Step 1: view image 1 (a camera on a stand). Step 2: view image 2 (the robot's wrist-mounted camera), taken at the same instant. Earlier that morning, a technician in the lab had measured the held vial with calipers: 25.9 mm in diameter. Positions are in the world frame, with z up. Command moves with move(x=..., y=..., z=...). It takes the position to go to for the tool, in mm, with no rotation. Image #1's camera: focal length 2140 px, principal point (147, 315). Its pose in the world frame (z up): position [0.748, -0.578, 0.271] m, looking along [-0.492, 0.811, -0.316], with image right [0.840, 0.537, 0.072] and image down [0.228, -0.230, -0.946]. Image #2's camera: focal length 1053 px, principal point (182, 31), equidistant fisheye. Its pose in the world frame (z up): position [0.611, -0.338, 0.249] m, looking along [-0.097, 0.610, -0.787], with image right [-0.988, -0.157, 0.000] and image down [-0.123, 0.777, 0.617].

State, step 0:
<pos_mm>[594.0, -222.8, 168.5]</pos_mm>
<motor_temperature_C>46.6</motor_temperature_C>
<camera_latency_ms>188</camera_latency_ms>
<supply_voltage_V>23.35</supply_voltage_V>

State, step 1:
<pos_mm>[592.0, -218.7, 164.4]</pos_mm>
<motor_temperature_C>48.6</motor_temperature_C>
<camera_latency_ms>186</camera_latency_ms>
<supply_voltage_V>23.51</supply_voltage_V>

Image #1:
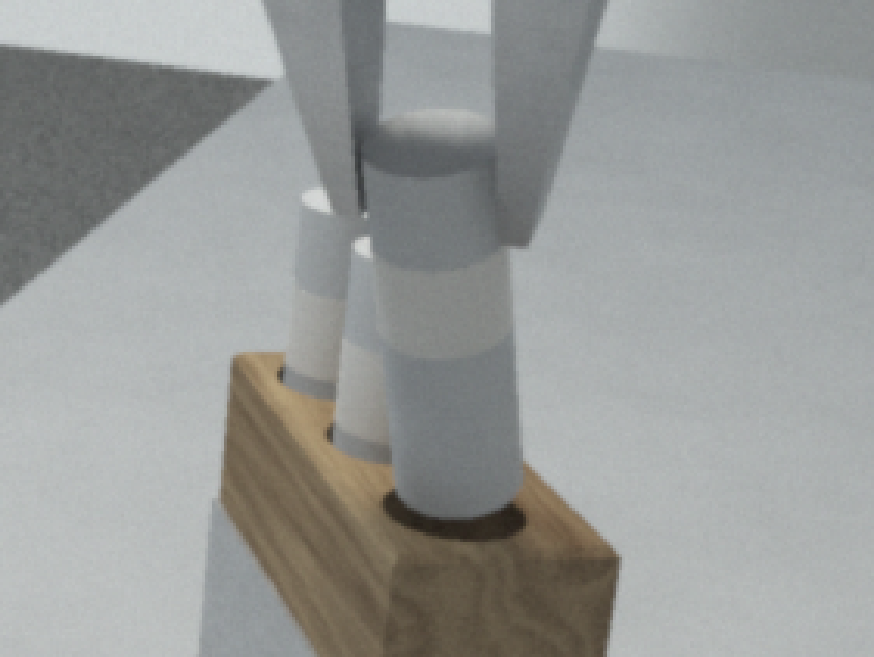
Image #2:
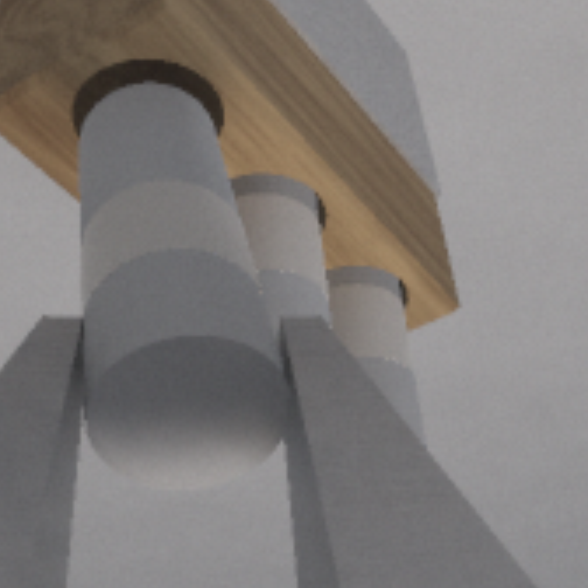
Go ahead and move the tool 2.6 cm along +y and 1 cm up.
move(x=592.0, y=-192.7, z=174.4)
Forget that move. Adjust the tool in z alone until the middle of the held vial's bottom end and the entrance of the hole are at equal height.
move(x=592.0, y=-218.7, z=158.6)
